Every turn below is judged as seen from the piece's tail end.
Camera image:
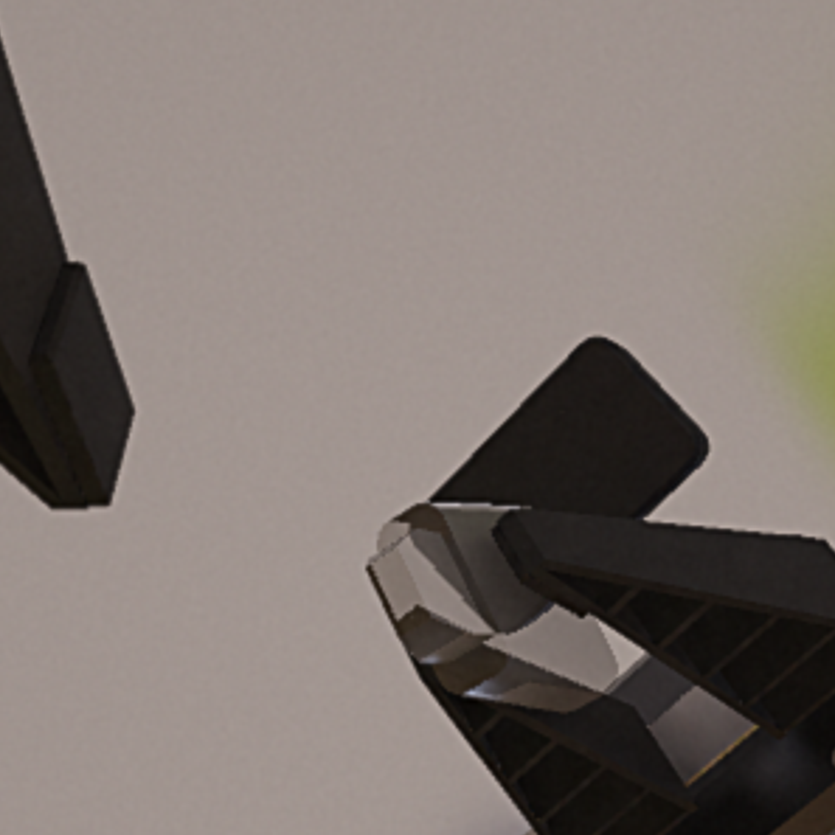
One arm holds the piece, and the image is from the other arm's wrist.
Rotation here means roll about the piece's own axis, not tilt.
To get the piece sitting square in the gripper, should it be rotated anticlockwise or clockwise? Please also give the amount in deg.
clockwise, 12.9°
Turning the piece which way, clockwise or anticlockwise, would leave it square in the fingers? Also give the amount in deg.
clockwise, 12.9°
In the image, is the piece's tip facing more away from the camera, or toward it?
toward
